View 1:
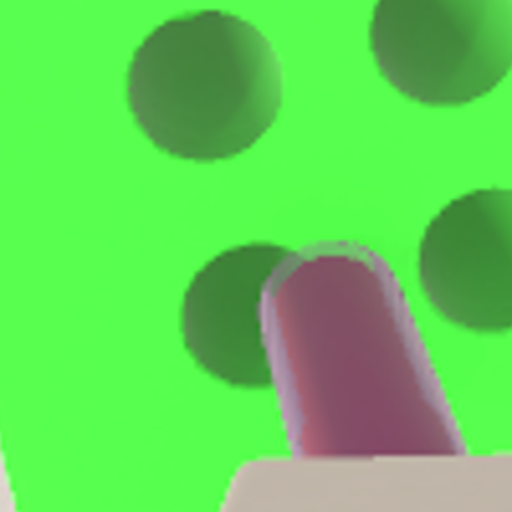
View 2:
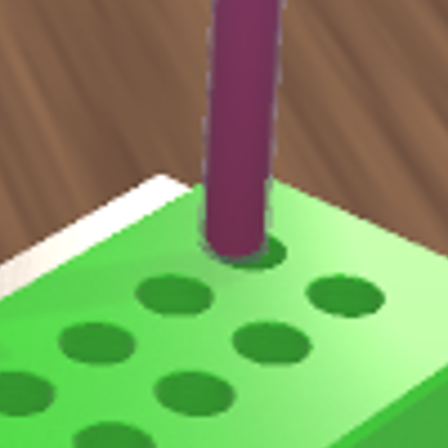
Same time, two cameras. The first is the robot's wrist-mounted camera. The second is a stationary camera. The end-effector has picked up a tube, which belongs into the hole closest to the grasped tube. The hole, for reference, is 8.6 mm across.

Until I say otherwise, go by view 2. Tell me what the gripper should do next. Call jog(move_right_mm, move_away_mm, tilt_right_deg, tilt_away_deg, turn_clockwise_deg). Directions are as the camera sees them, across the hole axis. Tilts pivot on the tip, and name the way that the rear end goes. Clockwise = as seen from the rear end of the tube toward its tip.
jog(1.8, 3.6, 1, -1, 0)
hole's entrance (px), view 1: (259, 316)
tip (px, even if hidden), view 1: (329, 302)
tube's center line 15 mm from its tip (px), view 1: (364, 410)
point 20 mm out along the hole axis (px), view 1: (294, 454)
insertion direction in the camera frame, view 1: [-0.15, -0.22, 0.96]
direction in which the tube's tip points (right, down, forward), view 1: [-0.15, -0.26, 0.96]
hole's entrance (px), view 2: (248, 249)
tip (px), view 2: (233, 249)
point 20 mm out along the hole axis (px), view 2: (261, 99)
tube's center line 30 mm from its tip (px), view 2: (246, 15)
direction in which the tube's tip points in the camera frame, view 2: [0.00, 0.90, 0.43]
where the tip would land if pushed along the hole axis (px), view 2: (232, 264)
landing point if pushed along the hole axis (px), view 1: (324, 290)
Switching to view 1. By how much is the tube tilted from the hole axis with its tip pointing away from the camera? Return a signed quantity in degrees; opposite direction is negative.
-2
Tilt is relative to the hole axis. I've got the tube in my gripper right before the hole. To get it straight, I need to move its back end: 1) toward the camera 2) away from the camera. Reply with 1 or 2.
1
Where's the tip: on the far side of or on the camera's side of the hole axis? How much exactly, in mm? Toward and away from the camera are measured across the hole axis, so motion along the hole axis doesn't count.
camera's side, 0.3 mm
